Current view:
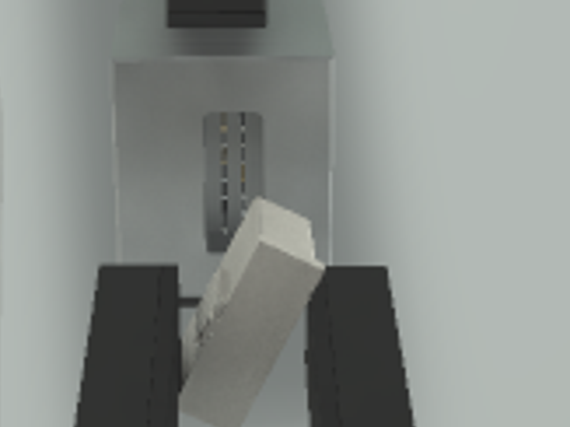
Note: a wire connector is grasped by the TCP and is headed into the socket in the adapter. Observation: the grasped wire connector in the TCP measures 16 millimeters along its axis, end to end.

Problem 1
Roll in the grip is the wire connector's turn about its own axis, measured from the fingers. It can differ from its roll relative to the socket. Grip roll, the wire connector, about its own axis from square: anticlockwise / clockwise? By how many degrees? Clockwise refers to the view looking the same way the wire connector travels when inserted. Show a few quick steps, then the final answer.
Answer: Across its leading end, its midline runs from (217, 267) to (272, 292)
Square in the fingers, that would run from (214, 280) to (275, 280)
So it's rolled about 26° clockwise
Answer: clockwise, 26°
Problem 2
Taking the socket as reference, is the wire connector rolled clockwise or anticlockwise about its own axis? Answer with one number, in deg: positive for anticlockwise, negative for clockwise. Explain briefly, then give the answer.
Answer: Across its leading end, its midline runs from (217, 267) to (272, 292)
Matched to the socket, that would run from (214, 280) to (275, 280)
So it's rolled about 26° clockwise
Answer: -26
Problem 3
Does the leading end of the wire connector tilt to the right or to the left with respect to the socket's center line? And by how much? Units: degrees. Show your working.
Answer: Leading end at (245, 280)
10 mm back along its center line: (246, 315)
If it were straight, that would be at (246, 322)
The difference has a component of 0.5 px to the right
At about 7.62 px/mm, that's 0.5 / 7.62 = 0.1 mm
Its rear end leans asin(0.1 / 10) = 1° that way, so its leading end points to the left
Answer: left, 1°
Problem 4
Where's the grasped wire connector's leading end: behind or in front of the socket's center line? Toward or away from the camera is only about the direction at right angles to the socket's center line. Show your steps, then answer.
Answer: Leading end at (245, 280), socket at (233, 184)
Gap along the axis ≈ 24.7 mm
Pushed straight in, it lands at (243, 192)
Its miss has a component of 8.3 px away from the viewer
Scale that way ≈ 5.7 px/mm
Offset = 8.3 / 5.7 = 1.5 mm
Answer: behind
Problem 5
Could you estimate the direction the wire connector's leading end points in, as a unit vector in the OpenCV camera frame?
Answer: [0.03, -0.19, 0.98]
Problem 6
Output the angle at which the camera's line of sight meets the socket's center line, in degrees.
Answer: 28°
